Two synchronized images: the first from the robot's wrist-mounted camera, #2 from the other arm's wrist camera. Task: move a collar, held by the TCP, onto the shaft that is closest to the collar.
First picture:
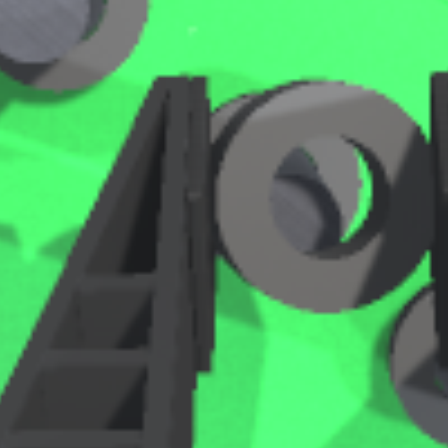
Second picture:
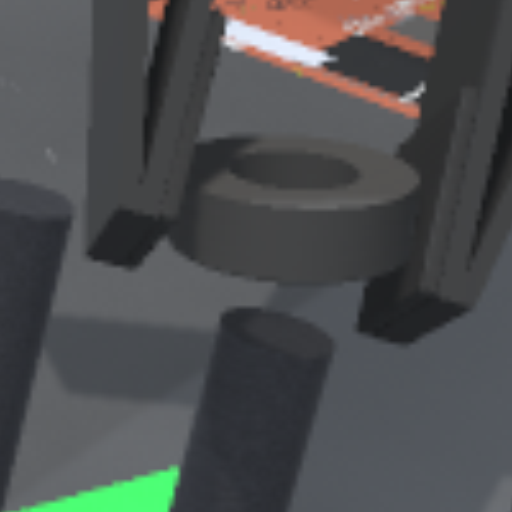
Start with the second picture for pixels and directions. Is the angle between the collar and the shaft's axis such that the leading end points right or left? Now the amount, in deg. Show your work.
Leading end at (289, 243)
10 mm back along its center line: (298, 110)
If it were straight, that would be at (324, 113)
The difference has a component of 26.4 px left
At about 14.08 px/mm, that's 26.4 / 14.08 = 1.9 mm
Its back end leans asin(1.9 / 10) = 11° that way, so its leading end points right
=> right, 11°
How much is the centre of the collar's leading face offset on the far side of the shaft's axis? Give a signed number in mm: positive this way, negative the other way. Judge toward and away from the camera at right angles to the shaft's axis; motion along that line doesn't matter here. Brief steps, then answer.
Leading end at (289, 243), shaft at (278, 331)
Gap along the axis ≈ 8.2 mm
Pushed straight on, it lands at (261, 346)
Its miss has a component of 18.5 px closer to the camera
Scale that way ≈ 4.53 px/mm
Offset = 18.5 / 4.53 = 4.1 mm
=> -4.1
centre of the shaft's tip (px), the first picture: (289, 228)
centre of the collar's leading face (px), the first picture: (312, 191)
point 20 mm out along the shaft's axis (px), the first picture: (301, 259)
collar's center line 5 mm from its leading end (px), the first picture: (328, 197)
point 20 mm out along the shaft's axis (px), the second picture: (347, 81)
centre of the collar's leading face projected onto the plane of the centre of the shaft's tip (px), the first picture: (307, 181)
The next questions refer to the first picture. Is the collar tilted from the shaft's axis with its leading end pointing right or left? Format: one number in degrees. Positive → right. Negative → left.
-11
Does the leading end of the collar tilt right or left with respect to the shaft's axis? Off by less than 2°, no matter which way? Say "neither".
left
